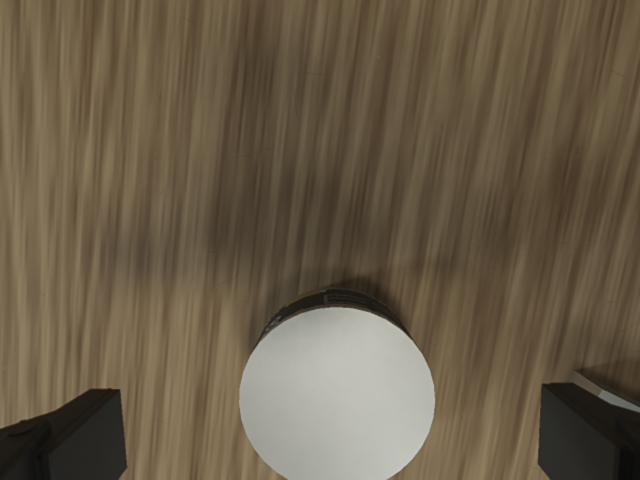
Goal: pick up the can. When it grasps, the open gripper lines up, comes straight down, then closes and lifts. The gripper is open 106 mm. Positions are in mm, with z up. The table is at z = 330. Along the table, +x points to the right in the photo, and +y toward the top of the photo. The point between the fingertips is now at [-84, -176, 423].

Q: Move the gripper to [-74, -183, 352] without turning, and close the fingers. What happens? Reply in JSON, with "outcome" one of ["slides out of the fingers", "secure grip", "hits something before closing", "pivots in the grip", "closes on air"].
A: {"outcome": "secure grip"}
